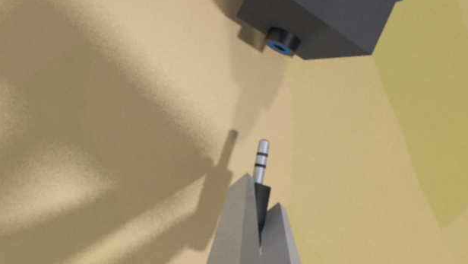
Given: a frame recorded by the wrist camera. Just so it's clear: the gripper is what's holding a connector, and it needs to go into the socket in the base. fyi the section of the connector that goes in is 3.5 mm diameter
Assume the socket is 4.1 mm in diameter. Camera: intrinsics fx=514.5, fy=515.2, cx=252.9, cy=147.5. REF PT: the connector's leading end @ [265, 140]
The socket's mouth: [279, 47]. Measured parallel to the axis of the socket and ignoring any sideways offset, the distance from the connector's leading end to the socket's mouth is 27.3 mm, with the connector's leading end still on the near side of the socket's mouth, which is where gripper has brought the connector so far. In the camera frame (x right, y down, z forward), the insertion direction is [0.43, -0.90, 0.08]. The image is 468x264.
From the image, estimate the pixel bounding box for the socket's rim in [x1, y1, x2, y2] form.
[273, 44, 285, 51]

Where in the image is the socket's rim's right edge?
[285, 50]

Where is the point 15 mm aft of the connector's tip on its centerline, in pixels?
[256, 188]

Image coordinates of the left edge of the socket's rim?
[273, 44]

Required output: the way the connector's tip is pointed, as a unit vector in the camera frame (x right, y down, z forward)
[0.18, -0.96, 0.19]

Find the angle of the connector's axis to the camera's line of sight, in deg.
78°

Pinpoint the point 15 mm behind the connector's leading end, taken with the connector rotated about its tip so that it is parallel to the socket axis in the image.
[244, 184]

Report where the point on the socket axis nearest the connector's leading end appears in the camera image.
[241, 128]

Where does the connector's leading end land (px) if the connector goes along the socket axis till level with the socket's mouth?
[302, 60]

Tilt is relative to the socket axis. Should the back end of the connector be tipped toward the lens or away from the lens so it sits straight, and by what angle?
Away from the lens, 7°

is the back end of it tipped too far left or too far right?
right

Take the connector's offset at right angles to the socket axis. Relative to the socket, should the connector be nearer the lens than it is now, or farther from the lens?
Nearer

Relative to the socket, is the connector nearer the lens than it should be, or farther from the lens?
Farther

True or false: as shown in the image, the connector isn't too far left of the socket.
True

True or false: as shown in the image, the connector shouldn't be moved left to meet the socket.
False

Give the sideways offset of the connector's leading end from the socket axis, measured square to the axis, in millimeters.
8.4 mm
